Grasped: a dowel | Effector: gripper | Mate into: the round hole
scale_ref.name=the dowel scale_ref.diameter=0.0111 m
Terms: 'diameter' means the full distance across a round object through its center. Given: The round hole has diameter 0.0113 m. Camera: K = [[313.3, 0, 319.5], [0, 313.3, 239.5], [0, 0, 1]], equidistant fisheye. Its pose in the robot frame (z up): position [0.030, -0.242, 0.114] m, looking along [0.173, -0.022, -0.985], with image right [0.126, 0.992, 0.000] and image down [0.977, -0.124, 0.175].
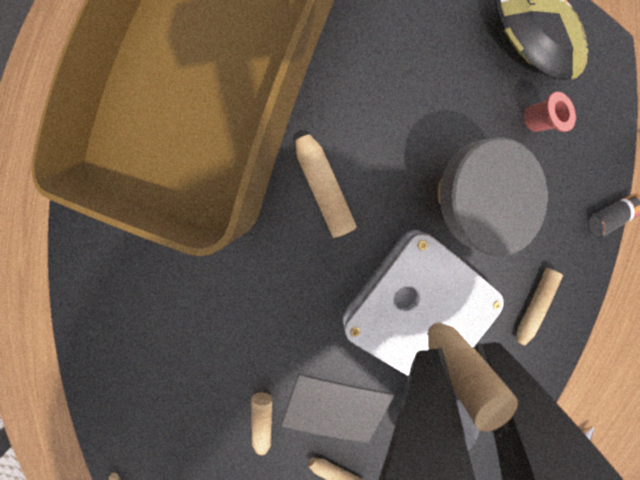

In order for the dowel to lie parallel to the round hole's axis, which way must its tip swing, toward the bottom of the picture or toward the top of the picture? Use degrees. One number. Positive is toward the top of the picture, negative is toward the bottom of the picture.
0

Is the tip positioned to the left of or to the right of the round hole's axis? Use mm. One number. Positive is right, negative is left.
1.4

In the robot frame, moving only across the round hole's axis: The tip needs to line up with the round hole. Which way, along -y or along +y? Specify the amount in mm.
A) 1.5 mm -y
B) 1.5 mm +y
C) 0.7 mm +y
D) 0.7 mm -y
A

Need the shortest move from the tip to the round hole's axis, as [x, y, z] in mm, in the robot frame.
[1.0, -1.5, 0.0]

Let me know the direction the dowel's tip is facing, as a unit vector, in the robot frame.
[0.00, 0.00, -1.00]

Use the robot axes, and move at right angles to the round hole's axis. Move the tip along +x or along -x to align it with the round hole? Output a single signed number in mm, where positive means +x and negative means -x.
1.0

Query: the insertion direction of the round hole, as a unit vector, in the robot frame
[0.00, 0.00, -1.00]

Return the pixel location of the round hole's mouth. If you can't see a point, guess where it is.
(406, 299)

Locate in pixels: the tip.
(436, 331)

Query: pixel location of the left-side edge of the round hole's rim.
(394, 299)

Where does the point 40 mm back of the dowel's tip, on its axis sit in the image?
(490, 403)

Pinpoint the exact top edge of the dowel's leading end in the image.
(437, 322)

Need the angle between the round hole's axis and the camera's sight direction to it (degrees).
26°

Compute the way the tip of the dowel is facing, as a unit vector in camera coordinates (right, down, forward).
[0.00, -0.17, 0.98]

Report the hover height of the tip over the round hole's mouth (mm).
34.3 mm

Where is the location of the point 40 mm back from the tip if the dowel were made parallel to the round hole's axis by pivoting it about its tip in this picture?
(490, 403)

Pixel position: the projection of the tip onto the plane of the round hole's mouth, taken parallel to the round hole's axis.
(410, 296)

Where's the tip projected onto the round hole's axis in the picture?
(432, 334)
